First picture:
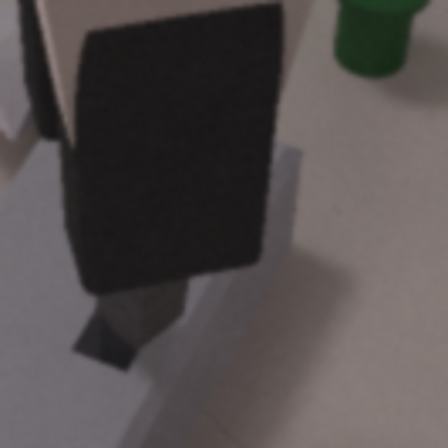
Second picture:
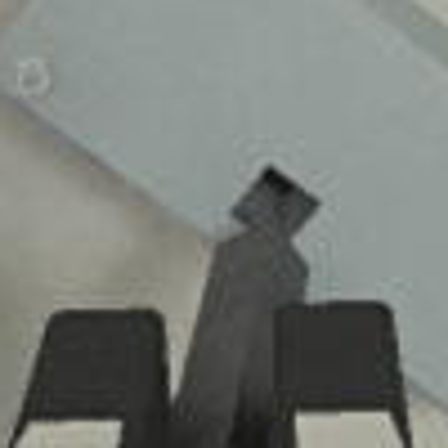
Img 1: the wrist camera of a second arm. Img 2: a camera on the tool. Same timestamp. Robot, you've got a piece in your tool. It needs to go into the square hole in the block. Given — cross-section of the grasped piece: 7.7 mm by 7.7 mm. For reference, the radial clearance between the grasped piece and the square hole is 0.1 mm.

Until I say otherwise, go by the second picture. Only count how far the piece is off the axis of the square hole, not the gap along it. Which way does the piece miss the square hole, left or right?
left
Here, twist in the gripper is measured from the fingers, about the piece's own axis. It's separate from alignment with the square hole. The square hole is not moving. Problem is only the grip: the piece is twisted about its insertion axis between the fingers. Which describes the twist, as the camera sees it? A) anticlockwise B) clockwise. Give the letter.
A
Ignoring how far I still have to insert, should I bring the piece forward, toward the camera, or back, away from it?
I should bring it forward.
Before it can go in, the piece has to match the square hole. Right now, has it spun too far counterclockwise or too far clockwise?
clockwise
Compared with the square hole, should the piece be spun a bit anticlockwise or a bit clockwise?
anticlockwise
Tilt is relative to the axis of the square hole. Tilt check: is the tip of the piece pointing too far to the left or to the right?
right
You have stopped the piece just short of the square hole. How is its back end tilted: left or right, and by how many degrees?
Left, 3°
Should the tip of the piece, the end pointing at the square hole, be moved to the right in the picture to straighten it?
No
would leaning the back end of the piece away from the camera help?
no
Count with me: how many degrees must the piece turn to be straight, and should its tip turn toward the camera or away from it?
4 degrees, away from the camera.
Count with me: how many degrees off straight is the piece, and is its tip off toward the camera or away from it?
4 degrees, toward the camera.
